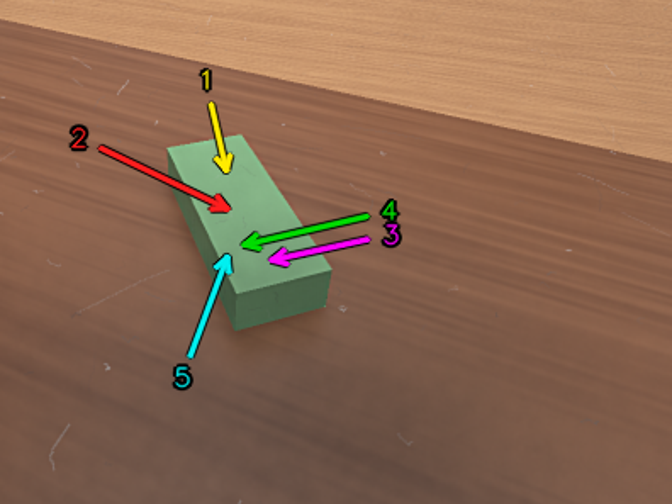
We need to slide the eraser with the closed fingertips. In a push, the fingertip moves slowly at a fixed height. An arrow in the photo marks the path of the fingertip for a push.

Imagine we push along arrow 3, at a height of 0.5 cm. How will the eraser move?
It slides, and turns clockwise by about 25° (seen from above).
